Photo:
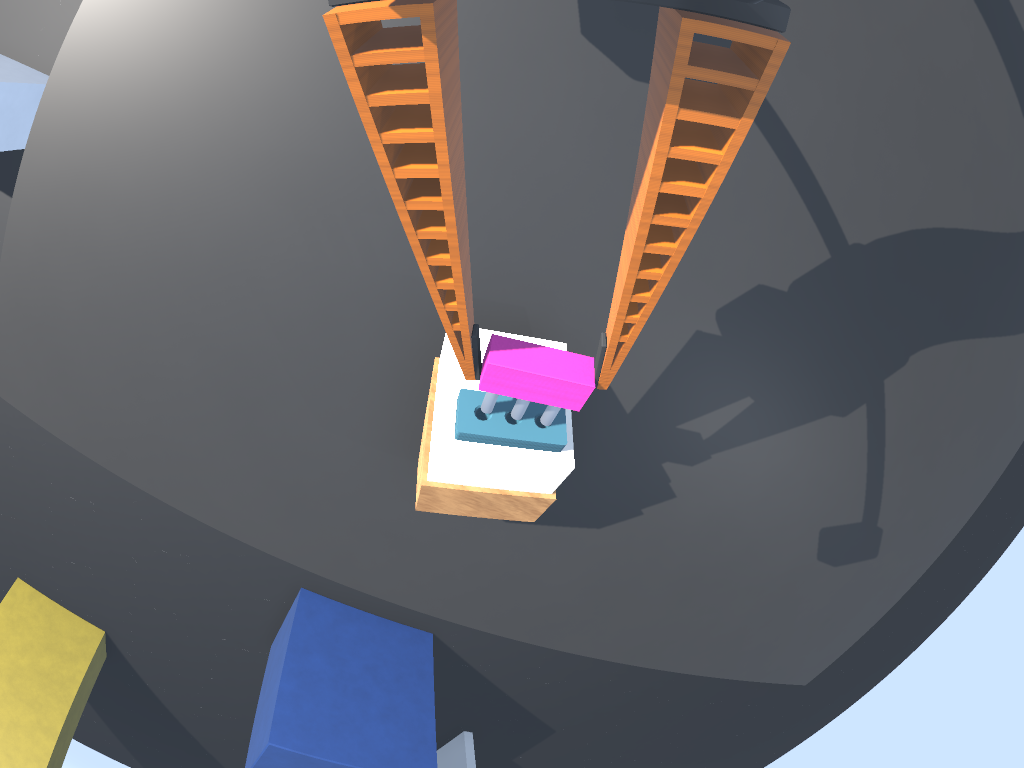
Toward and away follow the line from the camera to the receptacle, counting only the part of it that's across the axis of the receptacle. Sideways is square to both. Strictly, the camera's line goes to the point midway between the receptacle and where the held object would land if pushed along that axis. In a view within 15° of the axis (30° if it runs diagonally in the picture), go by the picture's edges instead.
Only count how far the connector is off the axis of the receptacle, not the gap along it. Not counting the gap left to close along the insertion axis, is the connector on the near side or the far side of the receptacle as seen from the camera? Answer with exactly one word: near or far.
far
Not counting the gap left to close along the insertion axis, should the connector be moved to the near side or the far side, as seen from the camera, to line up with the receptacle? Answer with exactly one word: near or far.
near
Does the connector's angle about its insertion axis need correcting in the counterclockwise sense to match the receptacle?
Yes.
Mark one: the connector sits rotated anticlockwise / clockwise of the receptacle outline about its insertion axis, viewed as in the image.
clockwise
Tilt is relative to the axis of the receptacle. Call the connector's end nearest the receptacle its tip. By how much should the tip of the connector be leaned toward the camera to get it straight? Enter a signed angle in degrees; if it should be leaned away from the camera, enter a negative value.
-1.6°
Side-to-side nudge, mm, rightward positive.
-1 mm
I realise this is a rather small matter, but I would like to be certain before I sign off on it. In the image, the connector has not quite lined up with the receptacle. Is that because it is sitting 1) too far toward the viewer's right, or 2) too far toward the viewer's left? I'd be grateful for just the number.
1
